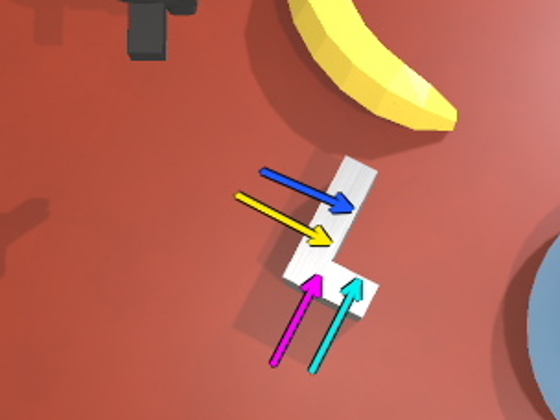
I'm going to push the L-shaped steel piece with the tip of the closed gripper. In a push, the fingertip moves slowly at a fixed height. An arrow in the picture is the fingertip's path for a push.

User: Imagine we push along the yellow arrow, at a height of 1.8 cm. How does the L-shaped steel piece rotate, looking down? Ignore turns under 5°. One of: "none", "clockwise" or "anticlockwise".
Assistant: none
